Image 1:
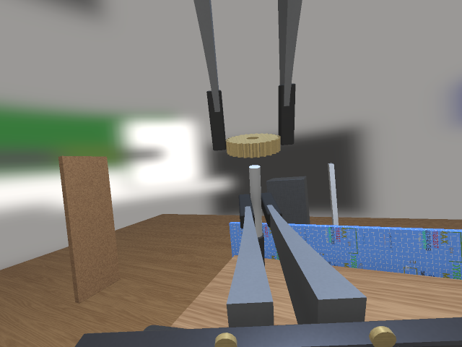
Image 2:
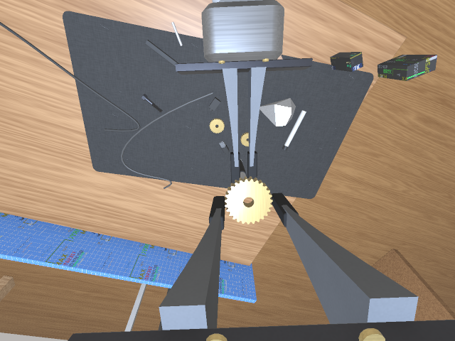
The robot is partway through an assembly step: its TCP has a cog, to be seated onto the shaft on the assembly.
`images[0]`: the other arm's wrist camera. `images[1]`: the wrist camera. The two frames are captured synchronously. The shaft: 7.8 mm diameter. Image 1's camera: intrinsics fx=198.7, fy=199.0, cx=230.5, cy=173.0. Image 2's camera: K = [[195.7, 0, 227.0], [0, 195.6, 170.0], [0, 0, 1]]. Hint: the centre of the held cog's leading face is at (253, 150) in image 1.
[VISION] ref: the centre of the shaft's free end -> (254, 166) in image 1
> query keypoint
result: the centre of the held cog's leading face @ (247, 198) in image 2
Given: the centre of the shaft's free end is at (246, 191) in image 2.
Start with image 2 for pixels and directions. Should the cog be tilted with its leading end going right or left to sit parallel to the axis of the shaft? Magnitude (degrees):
0°

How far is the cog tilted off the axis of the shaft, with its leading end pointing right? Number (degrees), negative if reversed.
0

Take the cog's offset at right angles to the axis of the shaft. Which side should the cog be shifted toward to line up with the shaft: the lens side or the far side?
the lens side
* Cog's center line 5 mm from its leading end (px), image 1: (252, 143)
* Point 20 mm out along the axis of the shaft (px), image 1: (253, 138)
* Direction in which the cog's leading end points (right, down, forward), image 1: [0.08, 0.94, 0.34]
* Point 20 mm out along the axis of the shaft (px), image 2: (248, 199)
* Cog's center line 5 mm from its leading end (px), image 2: (248, 200)
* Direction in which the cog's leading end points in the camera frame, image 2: [0.01, -0.21, 0.98]
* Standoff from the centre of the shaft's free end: 10.9 mm
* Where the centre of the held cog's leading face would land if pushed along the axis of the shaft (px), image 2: (246, 193)
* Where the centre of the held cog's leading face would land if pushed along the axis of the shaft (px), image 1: (253, 165)
